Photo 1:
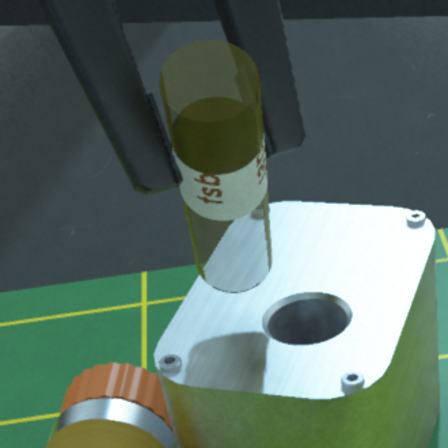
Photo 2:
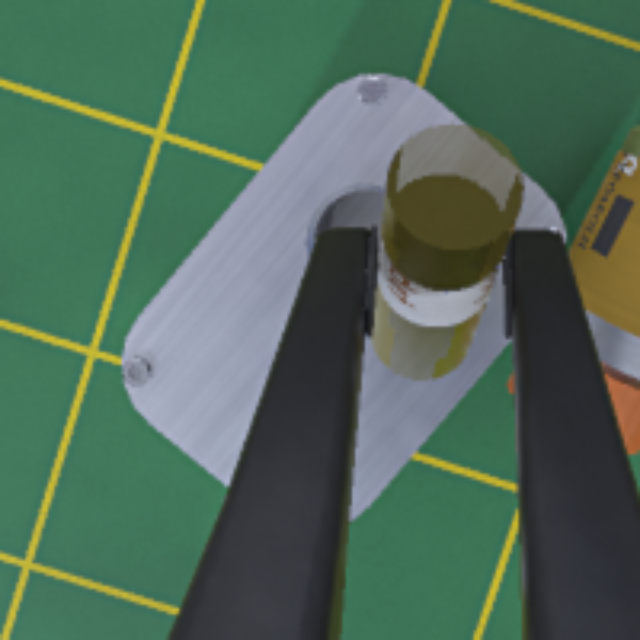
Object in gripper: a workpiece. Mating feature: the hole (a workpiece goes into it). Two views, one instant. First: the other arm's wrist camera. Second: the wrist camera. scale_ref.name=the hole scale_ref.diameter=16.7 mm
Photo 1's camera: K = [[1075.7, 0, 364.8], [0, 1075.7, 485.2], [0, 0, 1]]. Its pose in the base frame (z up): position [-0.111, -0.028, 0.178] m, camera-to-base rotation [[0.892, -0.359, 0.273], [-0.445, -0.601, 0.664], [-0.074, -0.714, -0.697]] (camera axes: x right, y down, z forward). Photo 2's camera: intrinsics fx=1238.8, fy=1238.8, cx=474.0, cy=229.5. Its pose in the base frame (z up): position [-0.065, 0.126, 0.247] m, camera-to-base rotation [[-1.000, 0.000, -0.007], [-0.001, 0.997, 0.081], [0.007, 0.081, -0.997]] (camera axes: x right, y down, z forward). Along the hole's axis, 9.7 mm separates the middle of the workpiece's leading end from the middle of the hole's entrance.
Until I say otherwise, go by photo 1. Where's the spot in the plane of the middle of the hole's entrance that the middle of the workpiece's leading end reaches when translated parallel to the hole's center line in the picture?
(241, 301)

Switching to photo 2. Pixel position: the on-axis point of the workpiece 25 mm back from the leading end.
(434, 276)

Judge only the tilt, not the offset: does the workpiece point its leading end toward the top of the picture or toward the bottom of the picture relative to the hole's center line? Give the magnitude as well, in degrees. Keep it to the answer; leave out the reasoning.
27° down

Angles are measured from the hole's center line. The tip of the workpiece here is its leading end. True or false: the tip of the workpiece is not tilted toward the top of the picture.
True

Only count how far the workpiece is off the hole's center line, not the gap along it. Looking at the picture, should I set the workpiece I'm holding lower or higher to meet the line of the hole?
higher

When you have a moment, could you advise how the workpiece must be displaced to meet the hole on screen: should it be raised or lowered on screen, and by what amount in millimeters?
Raised, 13.0 mm

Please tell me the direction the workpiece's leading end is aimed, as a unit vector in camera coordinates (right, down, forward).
[-0.11, 0.38, 0.92]

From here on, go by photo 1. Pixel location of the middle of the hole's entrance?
(307, 317)

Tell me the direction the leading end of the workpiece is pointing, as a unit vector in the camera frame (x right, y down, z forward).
[-0.04, 0.32, 0.95]

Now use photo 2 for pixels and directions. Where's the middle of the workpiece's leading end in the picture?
(421, 332)

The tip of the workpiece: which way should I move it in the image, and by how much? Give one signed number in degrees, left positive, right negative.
-6°

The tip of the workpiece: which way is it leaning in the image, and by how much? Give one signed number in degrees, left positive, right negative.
6°

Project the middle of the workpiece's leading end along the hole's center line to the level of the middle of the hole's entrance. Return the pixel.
(423, 323)

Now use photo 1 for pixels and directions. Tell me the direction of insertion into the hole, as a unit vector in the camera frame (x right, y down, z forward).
[0.07, 0.71, 0.70]

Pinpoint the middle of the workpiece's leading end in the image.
(234, 261)

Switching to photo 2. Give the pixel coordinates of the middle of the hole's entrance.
(364, 242)

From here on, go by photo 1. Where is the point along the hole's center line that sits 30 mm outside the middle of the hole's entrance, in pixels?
(289, 185)

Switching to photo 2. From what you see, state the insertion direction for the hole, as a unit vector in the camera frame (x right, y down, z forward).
[-0.01, -0.08, 1.00]

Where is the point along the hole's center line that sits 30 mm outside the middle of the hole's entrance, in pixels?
(346, 262)

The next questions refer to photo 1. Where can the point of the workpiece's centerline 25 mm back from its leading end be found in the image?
(224, 190)
